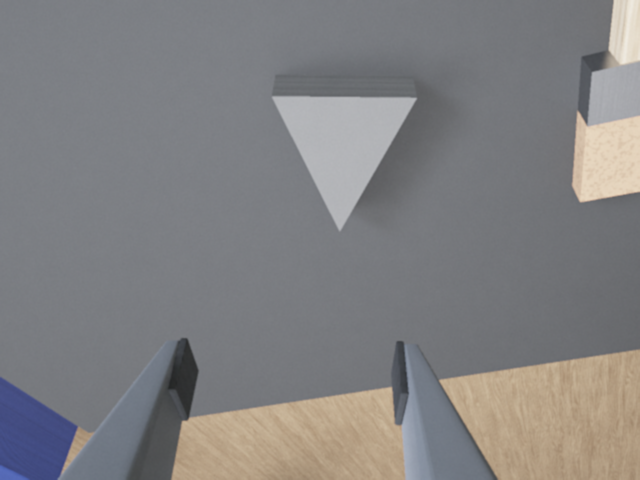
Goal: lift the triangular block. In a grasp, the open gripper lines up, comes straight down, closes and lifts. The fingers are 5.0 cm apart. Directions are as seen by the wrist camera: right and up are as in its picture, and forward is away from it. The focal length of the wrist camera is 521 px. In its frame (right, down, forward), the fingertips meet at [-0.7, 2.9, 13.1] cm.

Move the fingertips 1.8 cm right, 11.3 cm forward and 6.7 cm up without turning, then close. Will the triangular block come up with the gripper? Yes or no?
Yes

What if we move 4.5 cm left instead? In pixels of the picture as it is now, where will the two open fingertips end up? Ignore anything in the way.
[15, 354] and [213, 357]

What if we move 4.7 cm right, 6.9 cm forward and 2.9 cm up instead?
[361, 238] and [492, 239]
